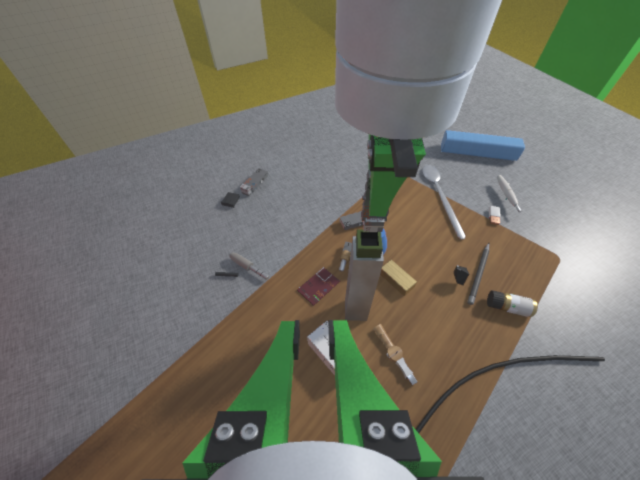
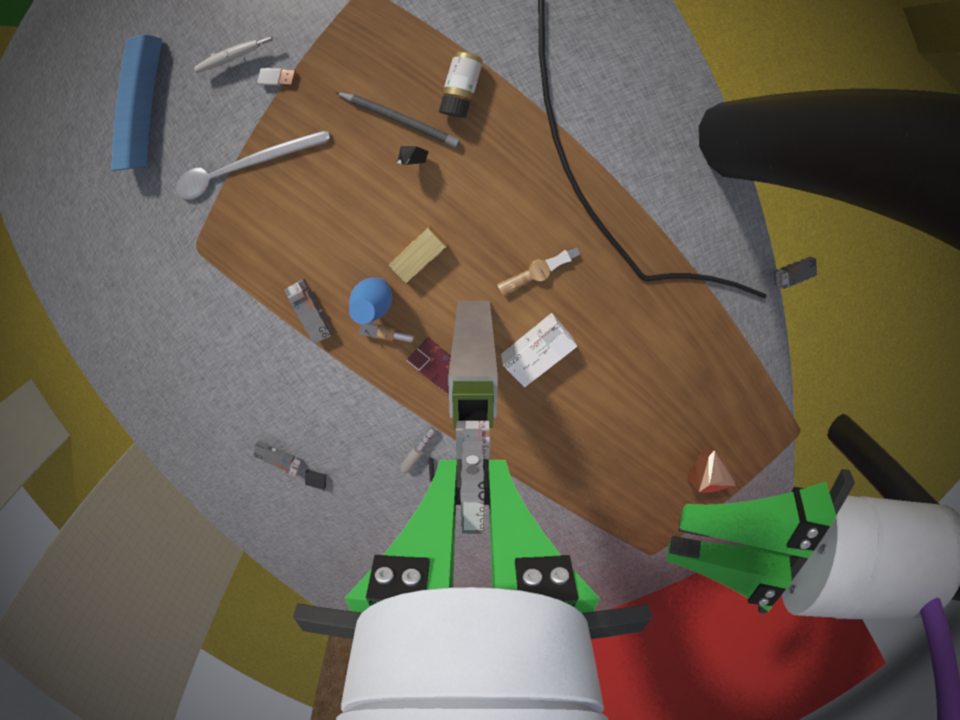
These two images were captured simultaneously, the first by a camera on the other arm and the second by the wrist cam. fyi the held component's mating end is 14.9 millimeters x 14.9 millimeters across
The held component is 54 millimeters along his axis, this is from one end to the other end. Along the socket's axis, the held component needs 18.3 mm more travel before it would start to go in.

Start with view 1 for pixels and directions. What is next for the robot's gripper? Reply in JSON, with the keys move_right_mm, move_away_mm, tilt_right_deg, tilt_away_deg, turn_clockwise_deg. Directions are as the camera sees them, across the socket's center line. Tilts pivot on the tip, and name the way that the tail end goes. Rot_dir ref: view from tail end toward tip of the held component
{"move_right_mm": 0.0, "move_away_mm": 0.0, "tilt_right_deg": 0, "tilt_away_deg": 0, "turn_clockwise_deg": 0}

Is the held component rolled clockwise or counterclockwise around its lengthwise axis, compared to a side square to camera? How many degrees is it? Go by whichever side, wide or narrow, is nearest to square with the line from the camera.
11.8° counterclockwise
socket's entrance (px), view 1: (369, 238)
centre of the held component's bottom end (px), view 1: (372, 225)
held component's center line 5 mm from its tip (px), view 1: (373, 221)
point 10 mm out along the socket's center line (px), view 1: (371, 231)
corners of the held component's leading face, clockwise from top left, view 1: (363, 218), (380, 218), (381, 232), (363, 231)
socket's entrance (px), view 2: (473, 411)
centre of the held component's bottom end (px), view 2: (472, 433)
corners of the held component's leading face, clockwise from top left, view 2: (457, 421), (488, 421), (487, 444), (458, 444)
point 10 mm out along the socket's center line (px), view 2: (472, 423)
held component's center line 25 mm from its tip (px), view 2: (472, 468)
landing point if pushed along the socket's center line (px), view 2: (473, 411)
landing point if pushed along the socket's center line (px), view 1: (369, 238)
